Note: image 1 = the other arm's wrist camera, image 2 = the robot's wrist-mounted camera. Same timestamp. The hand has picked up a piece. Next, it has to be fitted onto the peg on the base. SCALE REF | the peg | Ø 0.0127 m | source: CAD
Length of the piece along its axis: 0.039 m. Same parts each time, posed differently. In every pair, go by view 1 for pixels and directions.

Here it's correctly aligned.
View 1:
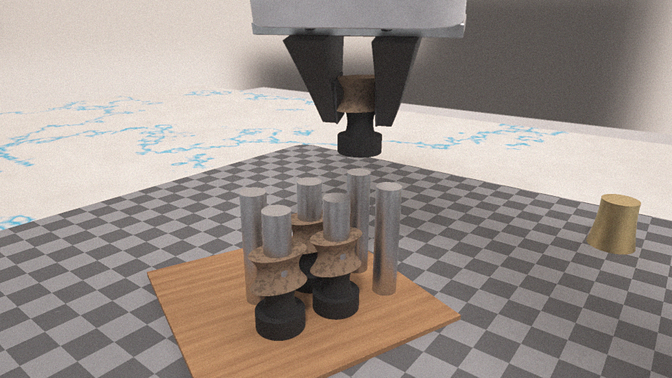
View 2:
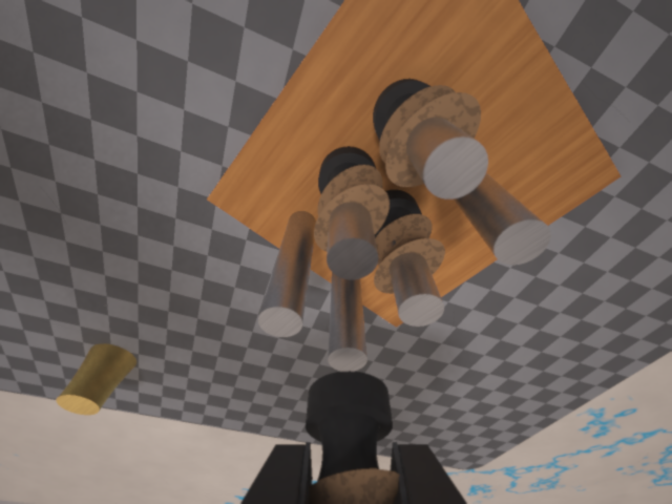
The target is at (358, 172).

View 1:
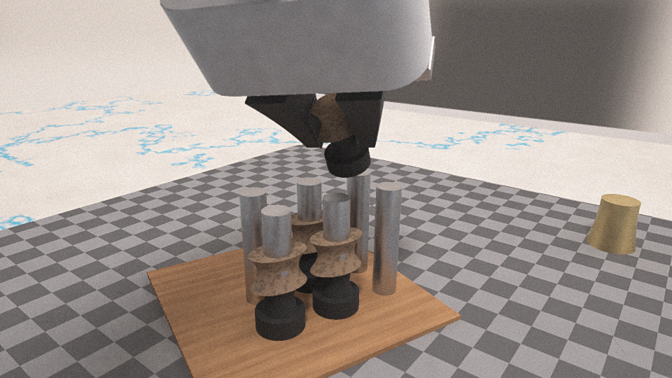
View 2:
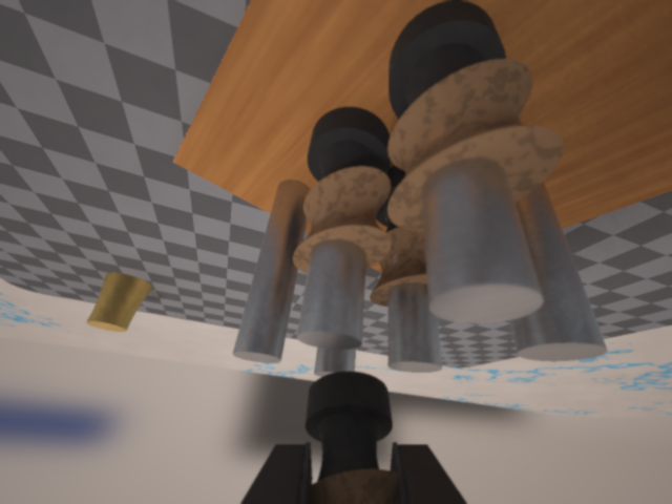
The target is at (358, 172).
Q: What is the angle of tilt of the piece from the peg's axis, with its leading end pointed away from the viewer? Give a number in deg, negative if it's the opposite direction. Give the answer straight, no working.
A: 22
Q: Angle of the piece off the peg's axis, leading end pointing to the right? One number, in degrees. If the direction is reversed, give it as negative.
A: 10
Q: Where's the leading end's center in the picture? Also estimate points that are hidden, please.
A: (349, 163)
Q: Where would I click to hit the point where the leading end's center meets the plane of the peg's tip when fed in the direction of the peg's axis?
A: (349, 172)
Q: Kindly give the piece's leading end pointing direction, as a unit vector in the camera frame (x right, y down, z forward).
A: [0.19, 0.74, 0.65]

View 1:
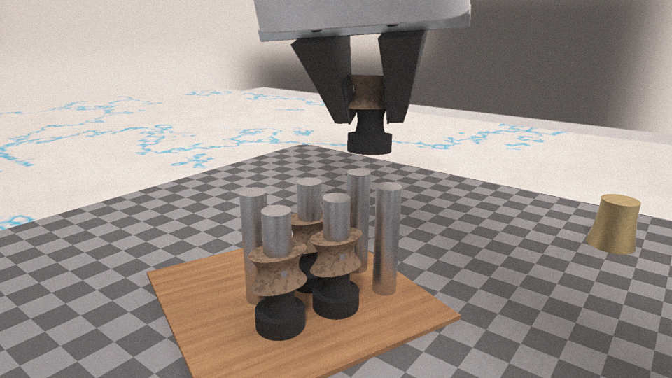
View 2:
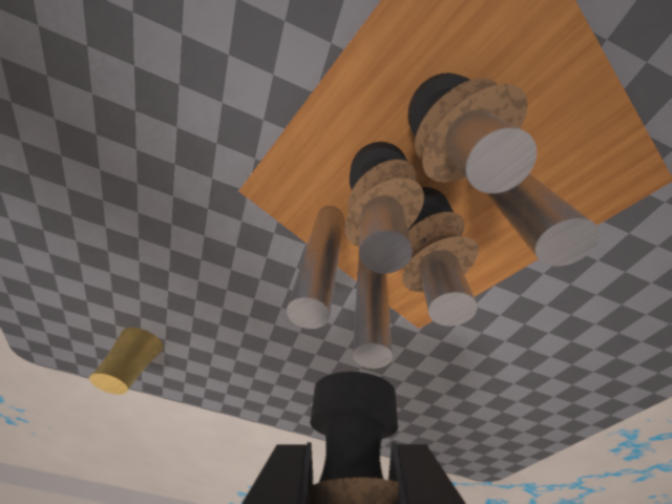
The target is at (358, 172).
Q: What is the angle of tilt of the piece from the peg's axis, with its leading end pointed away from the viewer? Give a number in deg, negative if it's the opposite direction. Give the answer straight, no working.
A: -6
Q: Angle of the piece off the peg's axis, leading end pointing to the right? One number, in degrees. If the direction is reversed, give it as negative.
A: 0
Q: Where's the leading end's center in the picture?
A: (369, 151)
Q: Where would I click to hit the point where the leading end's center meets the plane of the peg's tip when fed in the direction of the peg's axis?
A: (368, 172)
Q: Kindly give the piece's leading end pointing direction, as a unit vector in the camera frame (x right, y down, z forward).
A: [-0.02, 0.97, 0.24]

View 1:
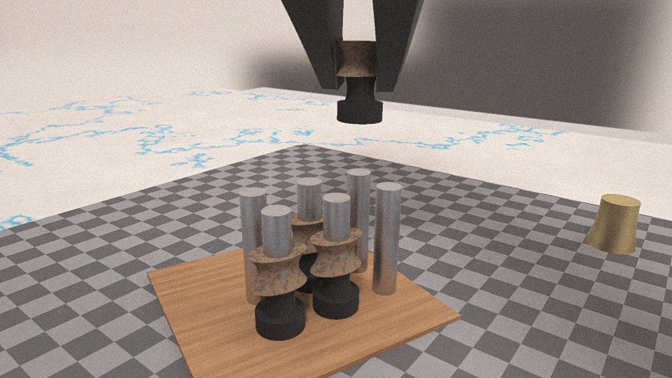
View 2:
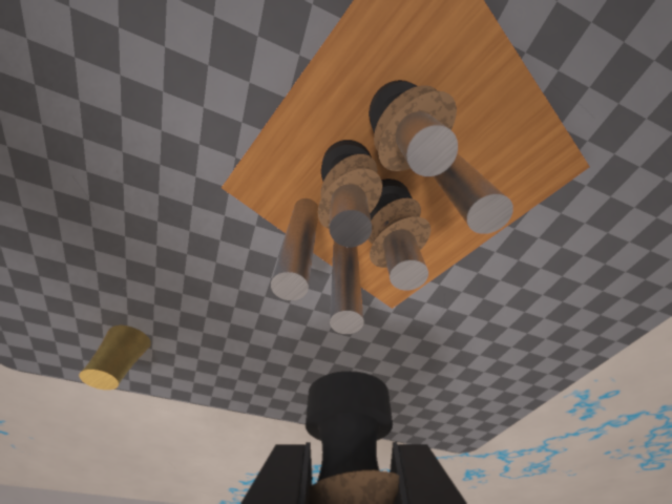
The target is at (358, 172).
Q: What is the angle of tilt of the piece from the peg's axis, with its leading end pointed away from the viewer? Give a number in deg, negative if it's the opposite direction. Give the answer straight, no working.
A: -1
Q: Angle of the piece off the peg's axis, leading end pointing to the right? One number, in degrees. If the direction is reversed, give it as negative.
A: 0
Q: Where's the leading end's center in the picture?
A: (359, 120)
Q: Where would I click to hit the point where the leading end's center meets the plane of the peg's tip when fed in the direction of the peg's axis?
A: (358, 172)
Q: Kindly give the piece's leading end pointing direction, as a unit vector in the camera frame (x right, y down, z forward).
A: [-0.02, 0.95, 0.32]

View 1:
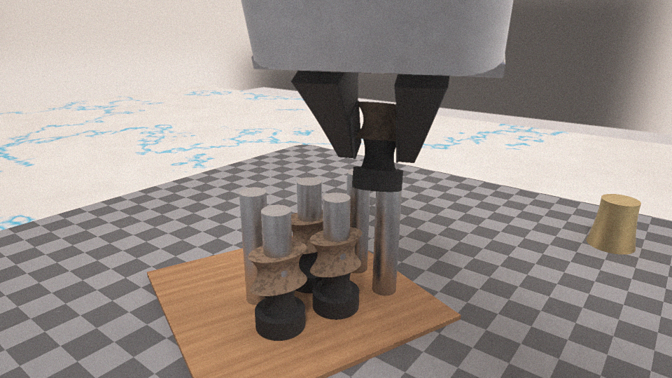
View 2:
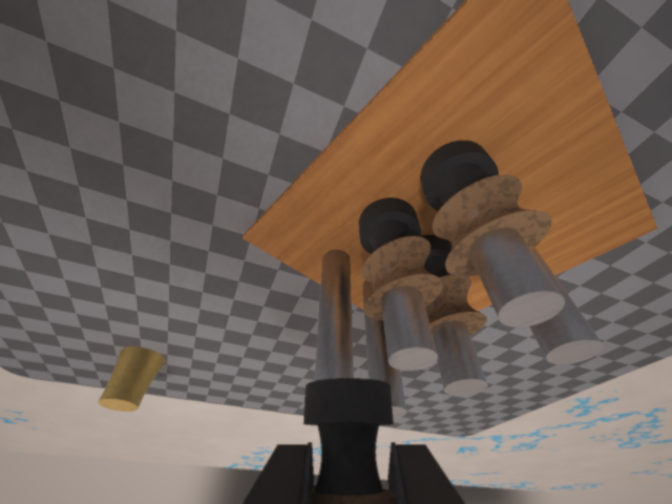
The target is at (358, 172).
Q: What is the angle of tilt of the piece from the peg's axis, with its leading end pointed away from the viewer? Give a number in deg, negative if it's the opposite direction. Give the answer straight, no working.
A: -13
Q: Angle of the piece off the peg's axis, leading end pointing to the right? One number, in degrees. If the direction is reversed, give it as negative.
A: -2
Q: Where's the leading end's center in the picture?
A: (376, 188)
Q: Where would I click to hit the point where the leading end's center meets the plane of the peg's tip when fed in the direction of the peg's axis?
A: (376, 194)
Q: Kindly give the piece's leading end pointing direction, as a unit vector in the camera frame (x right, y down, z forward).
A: [-0.07, 0.99, 0.12]
